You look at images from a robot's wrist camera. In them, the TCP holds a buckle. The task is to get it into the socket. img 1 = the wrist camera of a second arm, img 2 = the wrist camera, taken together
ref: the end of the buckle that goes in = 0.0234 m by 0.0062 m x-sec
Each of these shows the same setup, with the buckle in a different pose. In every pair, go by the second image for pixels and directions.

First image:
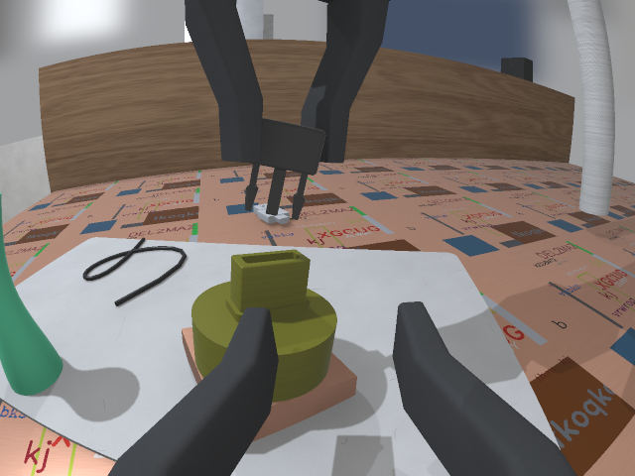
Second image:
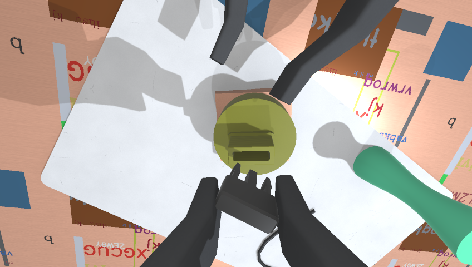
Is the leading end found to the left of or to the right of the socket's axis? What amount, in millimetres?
right, 0.2 mm
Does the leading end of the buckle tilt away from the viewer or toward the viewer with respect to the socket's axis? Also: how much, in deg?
away, 6°
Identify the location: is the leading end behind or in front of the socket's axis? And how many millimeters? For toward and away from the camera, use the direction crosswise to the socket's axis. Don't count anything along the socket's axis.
behind, 2.8 mm
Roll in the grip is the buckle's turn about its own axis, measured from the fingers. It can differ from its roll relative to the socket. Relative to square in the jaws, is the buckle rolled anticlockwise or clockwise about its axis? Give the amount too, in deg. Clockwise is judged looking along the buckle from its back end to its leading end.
clockwise, 28°
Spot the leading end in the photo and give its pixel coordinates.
[251, 174]
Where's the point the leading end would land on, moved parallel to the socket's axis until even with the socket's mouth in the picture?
[251, 160]

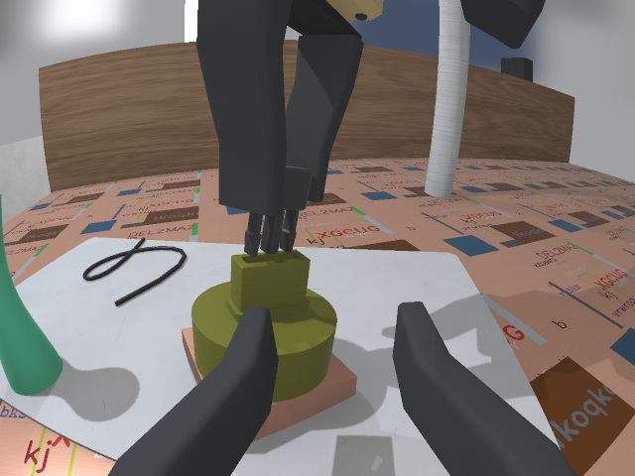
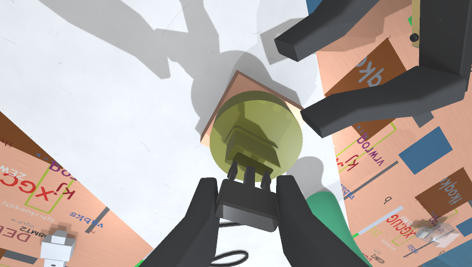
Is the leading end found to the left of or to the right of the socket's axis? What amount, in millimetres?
left, 2.1 mm
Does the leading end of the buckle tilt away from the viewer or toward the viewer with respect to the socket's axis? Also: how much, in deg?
away, 3°
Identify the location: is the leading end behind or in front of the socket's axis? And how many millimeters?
behind, 2.6 mm
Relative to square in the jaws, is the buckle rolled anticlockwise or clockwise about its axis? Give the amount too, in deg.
clockwise, 19°
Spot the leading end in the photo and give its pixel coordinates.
[249, 170]
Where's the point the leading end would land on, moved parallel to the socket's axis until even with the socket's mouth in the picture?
[249, 169]

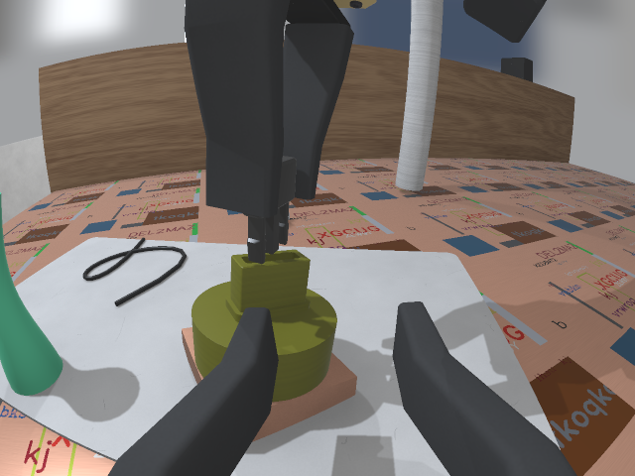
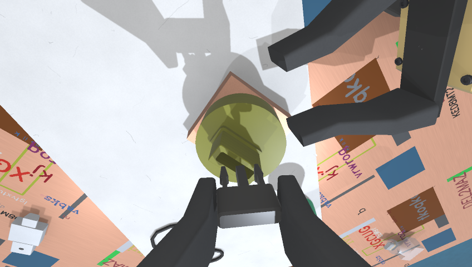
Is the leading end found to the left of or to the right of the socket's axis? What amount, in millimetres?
right, 2.6 mm
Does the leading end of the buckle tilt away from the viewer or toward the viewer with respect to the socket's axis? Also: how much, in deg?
0°
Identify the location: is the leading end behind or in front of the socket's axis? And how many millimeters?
in front, 0.1 mm
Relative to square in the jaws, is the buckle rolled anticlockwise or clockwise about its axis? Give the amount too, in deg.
clockwise, 3°
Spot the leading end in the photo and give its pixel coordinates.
[239, 169]
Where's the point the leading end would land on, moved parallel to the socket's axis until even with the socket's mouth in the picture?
[239, 166]

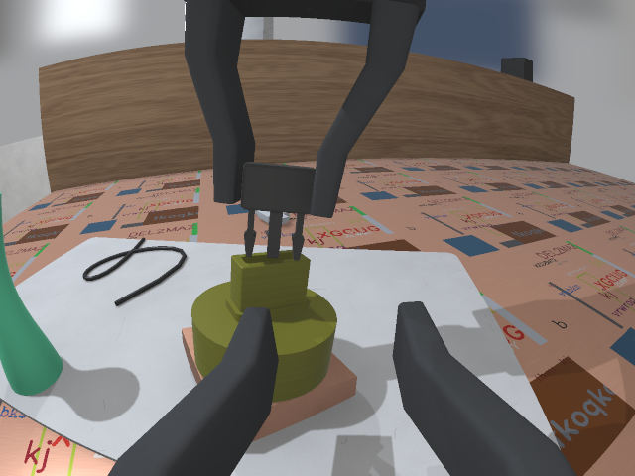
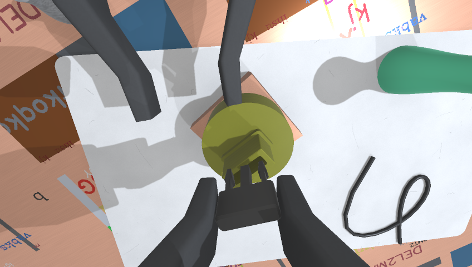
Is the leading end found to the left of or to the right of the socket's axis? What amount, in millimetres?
left, 1.0 mm
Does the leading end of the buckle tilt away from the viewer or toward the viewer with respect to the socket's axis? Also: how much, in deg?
0°
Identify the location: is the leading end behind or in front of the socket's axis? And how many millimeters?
in front, 2.5 mm
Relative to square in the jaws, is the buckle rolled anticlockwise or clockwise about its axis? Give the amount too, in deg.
anticlockwise, 15°
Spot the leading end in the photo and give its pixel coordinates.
[246, 169]
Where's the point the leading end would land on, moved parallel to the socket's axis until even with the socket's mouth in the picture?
[245, 167]
